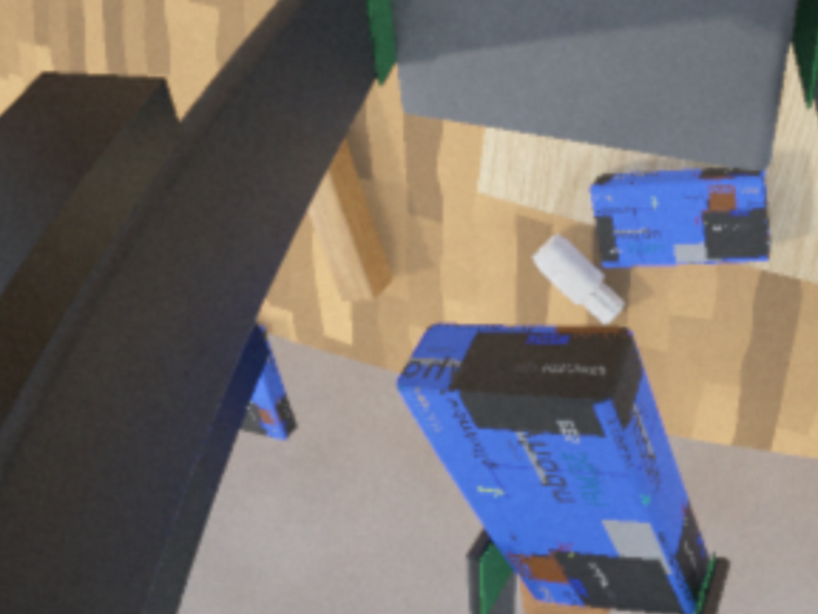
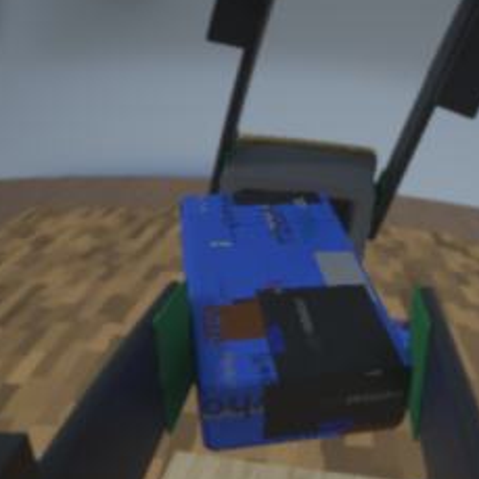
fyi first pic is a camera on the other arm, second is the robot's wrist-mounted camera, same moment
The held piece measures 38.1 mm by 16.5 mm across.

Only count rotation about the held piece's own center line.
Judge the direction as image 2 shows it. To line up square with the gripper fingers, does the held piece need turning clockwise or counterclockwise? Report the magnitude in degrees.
Counterclockwise, 5 deg
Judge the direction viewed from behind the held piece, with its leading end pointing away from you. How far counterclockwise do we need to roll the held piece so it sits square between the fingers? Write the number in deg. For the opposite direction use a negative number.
5
